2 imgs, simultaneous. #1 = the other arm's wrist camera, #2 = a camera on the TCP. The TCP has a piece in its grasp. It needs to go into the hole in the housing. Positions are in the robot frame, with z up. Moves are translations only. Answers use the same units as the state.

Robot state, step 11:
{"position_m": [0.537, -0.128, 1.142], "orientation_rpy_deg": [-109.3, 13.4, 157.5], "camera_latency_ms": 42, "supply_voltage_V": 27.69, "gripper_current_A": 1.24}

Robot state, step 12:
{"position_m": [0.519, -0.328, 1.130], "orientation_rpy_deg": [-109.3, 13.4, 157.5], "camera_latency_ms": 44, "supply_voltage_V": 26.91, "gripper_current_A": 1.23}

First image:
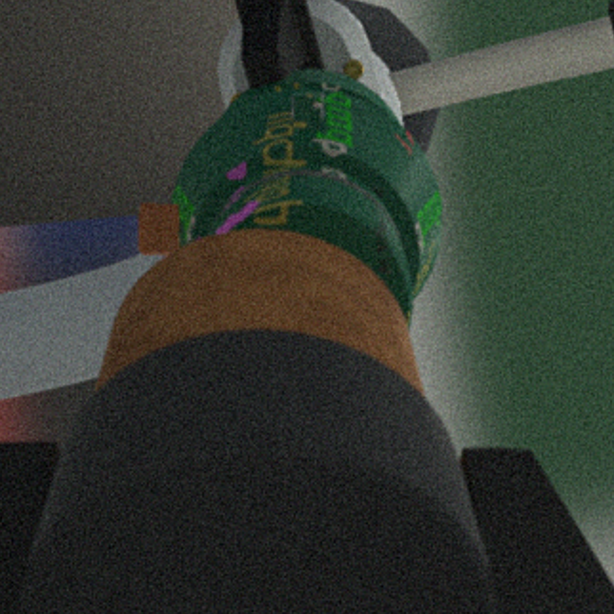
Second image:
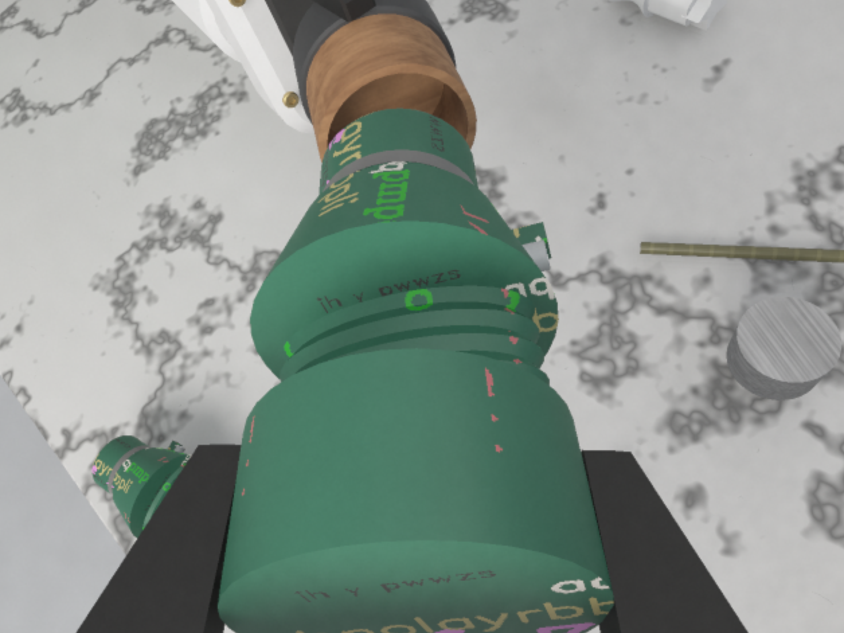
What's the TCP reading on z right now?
1.130
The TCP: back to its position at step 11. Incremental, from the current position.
[0.018, 0.200, 0.012]
